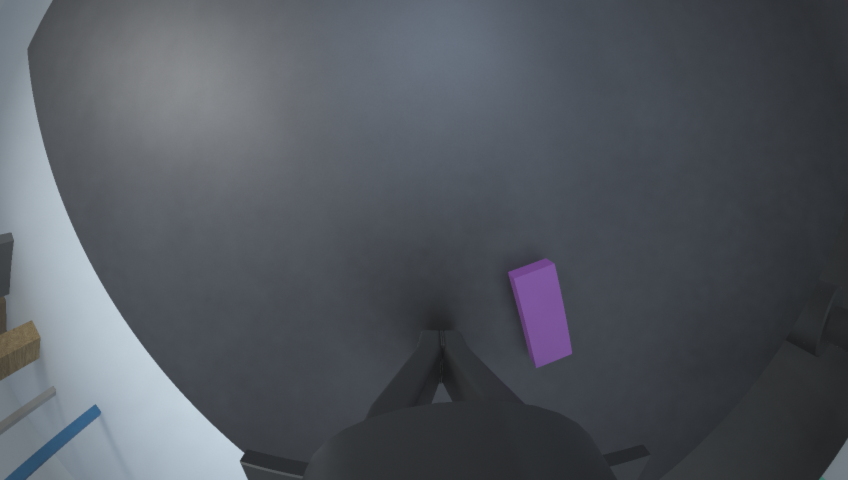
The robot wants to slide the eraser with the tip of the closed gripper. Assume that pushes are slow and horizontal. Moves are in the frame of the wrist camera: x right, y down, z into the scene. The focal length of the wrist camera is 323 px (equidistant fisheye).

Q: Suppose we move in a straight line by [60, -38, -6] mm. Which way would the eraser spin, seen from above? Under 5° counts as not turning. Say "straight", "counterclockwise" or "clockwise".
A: clockwise

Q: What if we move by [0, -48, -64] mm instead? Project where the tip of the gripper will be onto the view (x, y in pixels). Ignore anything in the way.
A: [453, 259]
